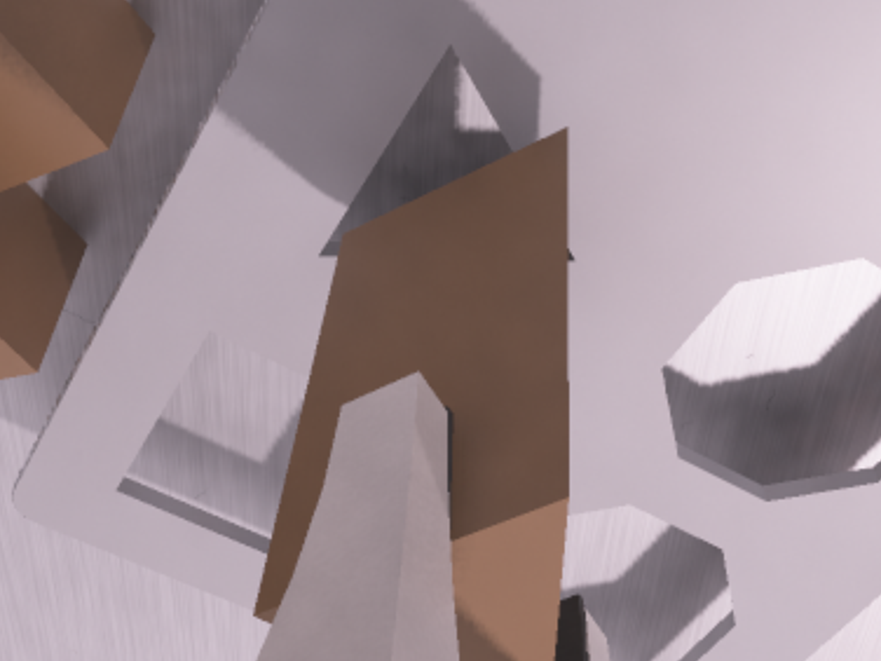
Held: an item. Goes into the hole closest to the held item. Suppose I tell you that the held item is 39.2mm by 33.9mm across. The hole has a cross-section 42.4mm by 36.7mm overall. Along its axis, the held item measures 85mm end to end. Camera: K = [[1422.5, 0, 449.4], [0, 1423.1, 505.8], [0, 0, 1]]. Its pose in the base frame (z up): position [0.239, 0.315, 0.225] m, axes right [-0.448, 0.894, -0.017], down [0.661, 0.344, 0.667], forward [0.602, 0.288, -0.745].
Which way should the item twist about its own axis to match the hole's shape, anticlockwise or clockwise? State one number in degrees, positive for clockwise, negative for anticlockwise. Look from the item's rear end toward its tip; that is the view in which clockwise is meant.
-30

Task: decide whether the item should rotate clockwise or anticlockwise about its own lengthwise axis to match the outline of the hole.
Anticlockwise

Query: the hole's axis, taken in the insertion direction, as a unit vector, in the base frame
[0.00, 0.00, -1.00]

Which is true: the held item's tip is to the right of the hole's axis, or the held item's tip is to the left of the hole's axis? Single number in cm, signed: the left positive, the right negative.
-0.6

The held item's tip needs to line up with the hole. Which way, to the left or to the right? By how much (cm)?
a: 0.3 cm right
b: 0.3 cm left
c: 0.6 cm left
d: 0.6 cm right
c

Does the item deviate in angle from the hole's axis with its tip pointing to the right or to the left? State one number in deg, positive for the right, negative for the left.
3

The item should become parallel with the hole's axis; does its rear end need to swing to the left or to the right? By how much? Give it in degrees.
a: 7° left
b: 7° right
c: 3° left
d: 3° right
d

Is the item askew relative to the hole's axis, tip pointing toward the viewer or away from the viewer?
Away

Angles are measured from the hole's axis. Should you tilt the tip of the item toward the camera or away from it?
toward

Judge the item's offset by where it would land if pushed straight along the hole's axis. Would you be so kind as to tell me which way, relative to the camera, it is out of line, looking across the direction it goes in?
Away from the camera

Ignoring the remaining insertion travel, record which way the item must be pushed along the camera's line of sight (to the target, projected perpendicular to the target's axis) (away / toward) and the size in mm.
Toward, 4 mm

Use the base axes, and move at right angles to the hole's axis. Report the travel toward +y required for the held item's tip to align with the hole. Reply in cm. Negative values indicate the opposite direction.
-0.7

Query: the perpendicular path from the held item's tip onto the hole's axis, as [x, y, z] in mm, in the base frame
[-0.9, -7.4, 0.0]

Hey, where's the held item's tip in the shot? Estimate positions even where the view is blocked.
(486, 240)

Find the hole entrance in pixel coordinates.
(448, 192)

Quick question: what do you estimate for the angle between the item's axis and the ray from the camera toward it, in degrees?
30°

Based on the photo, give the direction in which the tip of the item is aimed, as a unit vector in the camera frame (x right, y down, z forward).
[0.06, -0.65, 0.76]

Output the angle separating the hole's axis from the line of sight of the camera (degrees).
29°

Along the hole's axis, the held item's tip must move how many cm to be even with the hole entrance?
0.7 cm

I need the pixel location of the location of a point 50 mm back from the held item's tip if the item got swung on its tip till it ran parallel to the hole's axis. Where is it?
(487, 442)

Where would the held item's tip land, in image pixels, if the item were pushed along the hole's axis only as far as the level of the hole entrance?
(486, 215)
